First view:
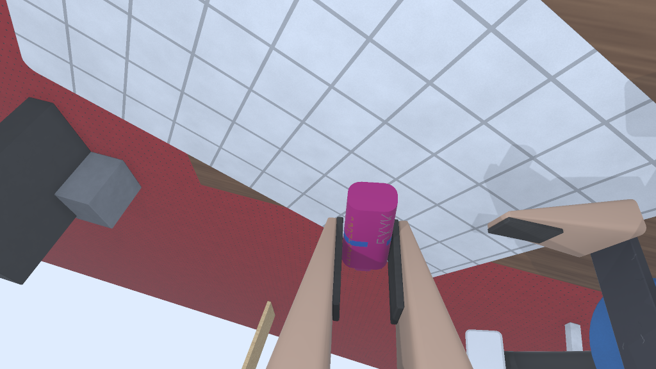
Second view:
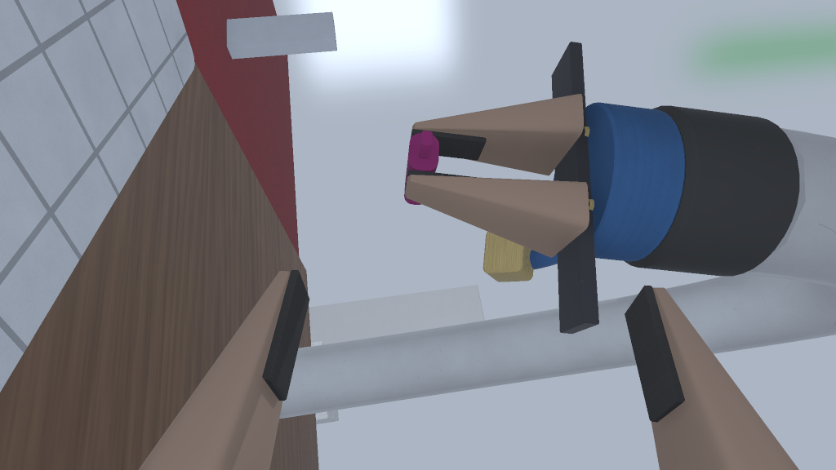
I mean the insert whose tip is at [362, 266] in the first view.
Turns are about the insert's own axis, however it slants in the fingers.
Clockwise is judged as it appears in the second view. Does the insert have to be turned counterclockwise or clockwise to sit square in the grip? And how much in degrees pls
clockwise, 1 deg
